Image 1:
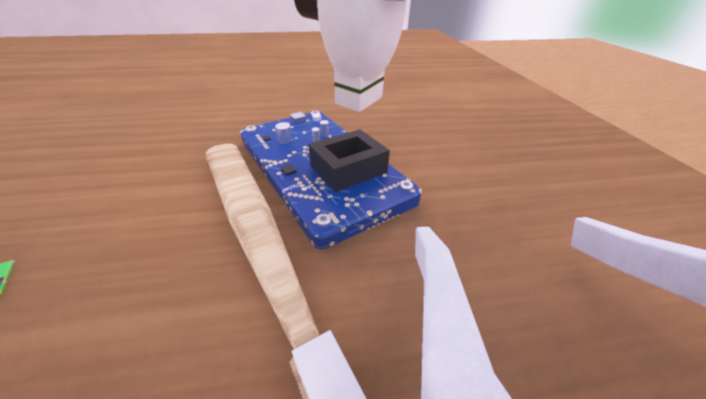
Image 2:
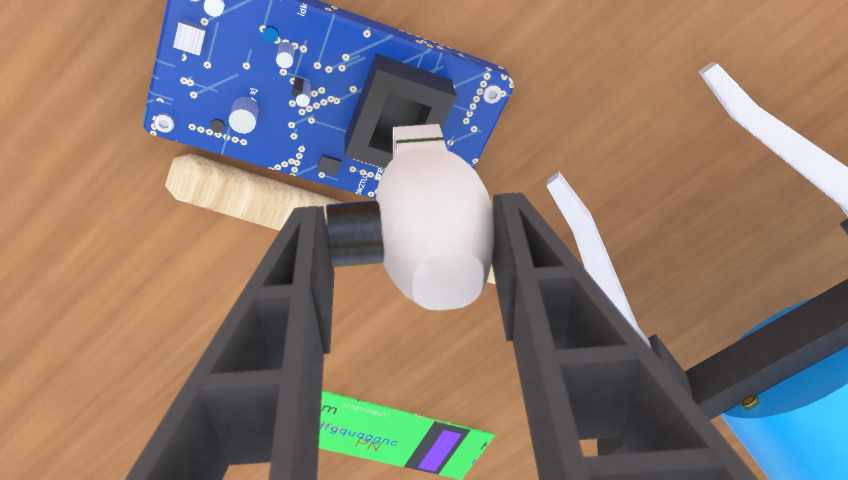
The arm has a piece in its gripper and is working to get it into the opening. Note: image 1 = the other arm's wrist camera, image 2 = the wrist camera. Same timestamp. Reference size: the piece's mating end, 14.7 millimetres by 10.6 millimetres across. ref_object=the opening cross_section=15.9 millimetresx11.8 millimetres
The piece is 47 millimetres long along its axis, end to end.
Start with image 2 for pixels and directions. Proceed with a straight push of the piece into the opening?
No. Swing the piece's tail end 2.3° to the left and 3.3° toward the viewer, pivoting on its leading end. Twist it 22.1° clockwise, as seen from its tail end. Move the piece 0.30 cm to the left and 0.25 cm away from the viewer. Then push it straight in.

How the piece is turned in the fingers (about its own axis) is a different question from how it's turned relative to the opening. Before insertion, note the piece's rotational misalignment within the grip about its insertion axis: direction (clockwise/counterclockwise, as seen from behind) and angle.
Clockwise, 2.6°

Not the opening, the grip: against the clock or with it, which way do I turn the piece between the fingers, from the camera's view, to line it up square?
against

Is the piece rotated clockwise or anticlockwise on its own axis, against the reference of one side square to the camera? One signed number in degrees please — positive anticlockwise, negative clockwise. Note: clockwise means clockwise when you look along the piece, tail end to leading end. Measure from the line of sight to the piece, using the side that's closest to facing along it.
-11.7
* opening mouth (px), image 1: (348, 147)
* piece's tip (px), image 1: (358, 100)
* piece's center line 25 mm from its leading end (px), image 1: (361, 22)
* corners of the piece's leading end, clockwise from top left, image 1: (336, 103), (358, 90), (380, 97), (359, 112)
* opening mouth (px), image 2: (399, 127)
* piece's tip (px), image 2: (415, 151)
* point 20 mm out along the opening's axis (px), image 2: (405, 165)
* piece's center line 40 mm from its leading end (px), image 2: (442, 259)
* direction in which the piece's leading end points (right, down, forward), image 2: [-0.14, -0.62, 0.78]
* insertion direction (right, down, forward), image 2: [-0.09, -0.58, 0.81]
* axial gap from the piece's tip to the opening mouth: 1.88 cm
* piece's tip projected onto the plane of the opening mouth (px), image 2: (409, 116)
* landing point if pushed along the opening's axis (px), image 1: (357, 146)
